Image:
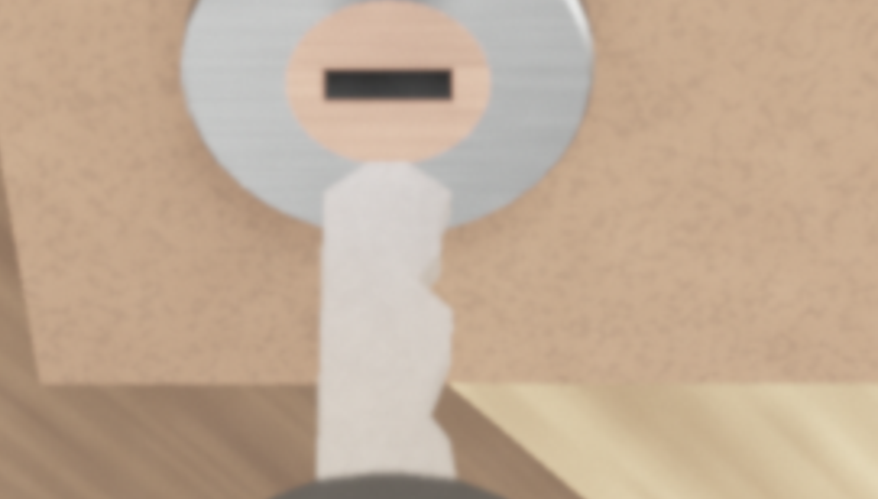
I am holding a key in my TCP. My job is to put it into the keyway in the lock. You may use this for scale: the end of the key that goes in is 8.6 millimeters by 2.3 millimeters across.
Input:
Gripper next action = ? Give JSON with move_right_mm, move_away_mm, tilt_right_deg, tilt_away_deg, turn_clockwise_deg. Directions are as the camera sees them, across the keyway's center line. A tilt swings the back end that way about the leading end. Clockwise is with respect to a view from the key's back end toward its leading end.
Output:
{"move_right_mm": 0.0, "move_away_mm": 0.0, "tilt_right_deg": 0, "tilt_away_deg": 0, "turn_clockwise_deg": 0}
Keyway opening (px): (388, 85)
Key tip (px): (388, 175)
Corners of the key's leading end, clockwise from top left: (369, 162), (406, 162), (406, 187), (369, 187)
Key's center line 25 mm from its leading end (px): (388, 444)
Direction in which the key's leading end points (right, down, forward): [0.00, -0.79, 0.61]
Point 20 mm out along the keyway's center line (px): (388, 280)
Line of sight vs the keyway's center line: 39°
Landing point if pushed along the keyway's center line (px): (388, 85)
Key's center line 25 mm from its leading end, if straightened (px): (388, 444)
